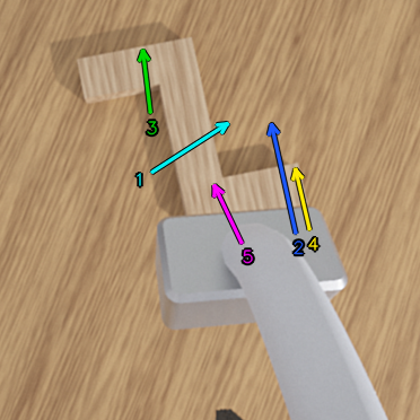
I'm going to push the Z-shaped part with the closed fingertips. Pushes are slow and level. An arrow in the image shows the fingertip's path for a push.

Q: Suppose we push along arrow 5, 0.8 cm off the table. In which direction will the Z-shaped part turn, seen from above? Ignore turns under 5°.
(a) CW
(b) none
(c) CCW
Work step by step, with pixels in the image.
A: The push goes from [241, 242] to [214, 186].
In the image, it goes mostly up.
The center of mass is at [189, 132].
The push's line passes through the center of mass.
Pushing up, through the center of mass, slides it with almost no turn.
Answer: b
